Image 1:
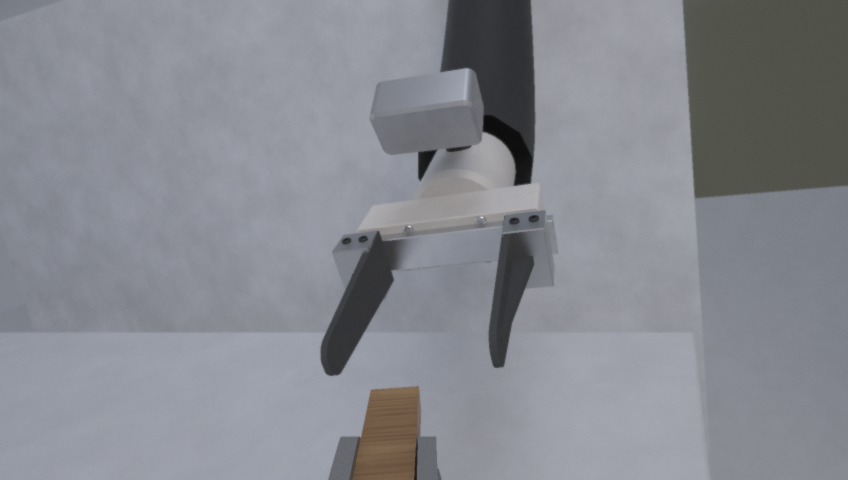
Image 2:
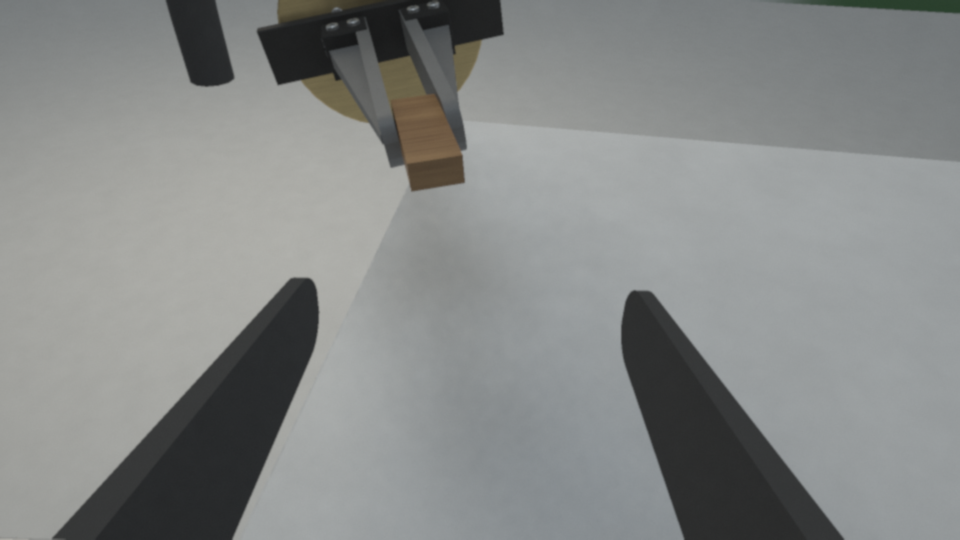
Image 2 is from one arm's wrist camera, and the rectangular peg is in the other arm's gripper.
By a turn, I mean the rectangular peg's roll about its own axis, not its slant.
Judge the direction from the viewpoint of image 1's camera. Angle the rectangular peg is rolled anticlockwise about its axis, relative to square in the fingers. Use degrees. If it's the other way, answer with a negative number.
5
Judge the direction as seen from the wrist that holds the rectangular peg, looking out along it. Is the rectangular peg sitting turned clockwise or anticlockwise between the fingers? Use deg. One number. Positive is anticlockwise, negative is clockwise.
5
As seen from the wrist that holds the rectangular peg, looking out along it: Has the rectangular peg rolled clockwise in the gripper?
No
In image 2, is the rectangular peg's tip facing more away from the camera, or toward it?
Toward
